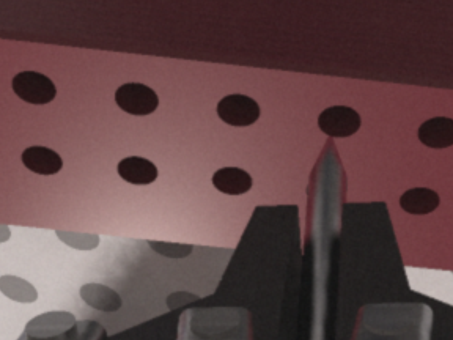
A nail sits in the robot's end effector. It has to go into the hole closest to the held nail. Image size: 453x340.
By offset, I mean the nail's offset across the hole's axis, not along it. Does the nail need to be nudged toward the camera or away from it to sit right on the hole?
Away from it

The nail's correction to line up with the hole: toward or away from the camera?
Away

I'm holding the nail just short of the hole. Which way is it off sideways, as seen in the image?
Left.

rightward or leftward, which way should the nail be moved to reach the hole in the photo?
rightward

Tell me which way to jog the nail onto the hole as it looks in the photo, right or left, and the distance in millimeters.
Right, 1 millimeter
